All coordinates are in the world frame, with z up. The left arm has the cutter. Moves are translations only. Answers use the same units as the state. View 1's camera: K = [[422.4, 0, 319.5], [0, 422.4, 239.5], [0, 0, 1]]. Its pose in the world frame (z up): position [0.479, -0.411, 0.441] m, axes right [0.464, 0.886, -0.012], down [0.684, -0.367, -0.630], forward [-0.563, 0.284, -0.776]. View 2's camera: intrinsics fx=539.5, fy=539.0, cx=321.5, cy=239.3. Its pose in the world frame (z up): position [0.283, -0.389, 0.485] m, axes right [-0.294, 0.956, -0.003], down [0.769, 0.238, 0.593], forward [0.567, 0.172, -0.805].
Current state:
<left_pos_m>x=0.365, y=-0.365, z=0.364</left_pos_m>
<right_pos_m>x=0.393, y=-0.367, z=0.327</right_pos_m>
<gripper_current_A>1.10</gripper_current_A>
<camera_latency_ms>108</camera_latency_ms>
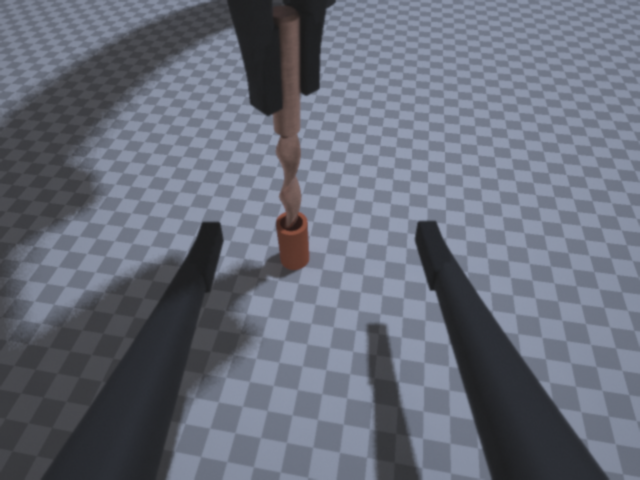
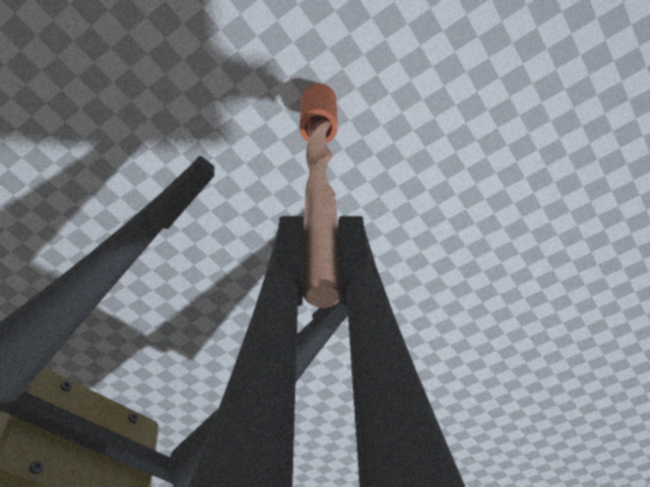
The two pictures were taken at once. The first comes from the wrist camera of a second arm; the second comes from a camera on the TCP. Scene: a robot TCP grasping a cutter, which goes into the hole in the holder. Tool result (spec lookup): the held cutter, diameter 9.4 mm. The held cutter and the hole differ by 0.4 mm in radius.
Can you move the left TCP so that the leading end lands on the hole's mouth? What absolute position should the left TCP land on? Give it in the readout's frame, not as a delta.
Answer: x=0.366, y=-0.365, z=0.364
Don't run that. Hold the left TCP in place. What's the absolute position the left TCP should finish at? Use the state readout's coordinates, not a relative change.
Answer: x=0.365, y=-0.365, z=0.364
